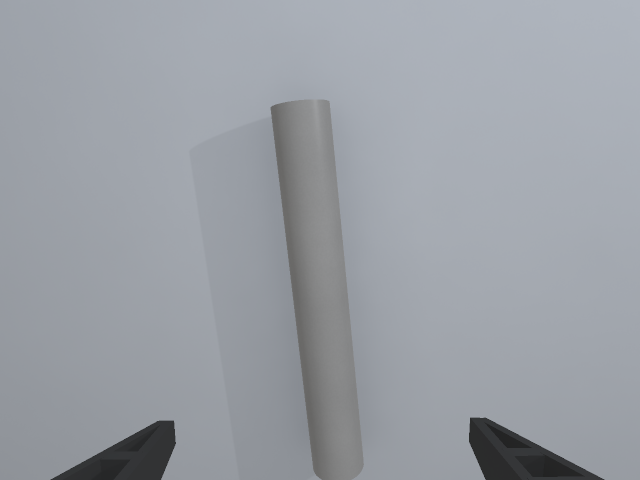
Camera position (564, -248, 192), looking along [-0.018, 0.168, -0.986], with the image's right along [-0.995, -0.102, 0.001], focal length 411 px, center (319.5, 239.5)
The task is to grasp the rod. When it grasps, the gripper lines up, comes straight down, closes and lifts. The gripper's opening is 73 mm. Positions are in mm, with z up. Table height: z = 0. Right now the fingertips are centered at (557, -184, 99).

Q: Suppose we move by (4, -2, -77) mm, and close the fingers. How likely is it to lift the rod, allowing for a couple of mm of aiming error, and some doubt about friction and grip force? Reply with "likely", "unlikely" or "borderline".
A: unlikely

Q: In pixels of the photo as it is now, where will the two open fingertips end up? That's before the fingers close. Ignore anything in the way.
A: (227, 313) and (396, 311)

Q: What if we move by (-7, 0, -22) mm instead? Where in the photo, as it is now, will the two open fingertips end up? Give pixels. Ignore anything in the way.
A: (223, 388) and (466, 386)

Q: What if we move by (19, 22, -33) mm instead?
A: (150, 423) and (368, 421)

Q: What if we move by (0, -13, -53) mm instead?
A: (226, 309) and (423, 307)

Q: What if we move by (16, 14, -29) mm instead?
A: (155, 409) and (380, 407)

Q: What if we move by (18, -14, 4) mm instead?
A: (93, 380) and (408, 377)

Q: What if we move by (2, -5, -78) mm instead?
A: (232, 308) and (401, 306)
